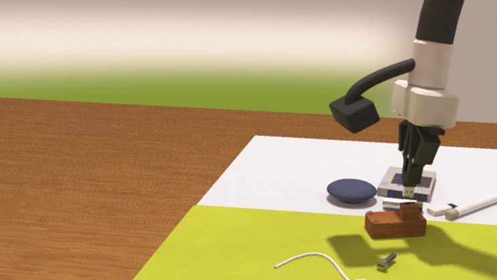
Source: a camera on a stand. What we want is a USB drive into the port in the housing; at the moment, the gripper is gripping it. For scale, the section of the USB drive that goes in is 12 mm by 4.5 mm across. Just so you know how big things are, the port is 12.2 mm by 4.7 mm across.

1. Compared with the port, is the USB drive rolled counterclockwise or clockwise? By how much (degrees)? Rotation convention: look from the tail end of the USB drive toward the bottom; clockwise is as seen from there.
Unclear from this view: probably between 12° clockwise and 32° counterclockwise. A closer look or another angle would help.
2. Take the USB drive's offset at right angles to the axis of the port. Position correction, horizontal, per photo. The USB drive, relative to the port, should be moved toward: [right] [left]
Right
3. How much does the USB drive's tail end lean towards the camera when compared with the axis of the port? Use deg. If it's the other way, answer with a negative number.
-3
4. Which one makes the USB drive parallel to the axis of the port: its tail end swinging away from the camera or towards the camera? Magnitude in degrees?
3° towards
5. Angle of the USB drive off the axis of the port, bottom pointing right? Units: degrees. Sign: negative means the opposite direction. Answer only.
-3
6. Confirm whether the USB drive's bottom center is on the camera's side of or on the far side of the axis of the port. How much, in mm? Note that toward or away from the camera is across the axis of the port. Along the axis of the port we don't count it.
Unclear from this view: somewhere between 1.0 mm to the camera's side and 13.0 mm to the far side. A closer look or another angle would help.
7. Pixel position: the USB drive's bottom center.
(407, 196)
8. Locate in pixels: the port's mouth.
(409, 203)
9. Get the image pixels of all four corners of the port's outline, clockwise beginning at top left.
(403, 202), (413, 202), (415, 203), (405, 204)
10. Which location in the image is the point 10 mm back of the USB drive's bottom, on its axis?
(408, 187)
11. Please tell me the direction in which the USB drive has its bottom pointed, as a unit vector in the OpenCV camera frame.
[-0.09, 0.98, 0.18]
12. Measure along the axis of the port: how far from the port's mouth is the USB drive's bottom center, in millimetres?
5.9 mm
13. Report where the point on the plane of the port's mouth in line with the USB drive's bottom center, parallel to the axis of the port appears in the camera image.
(407, 200)
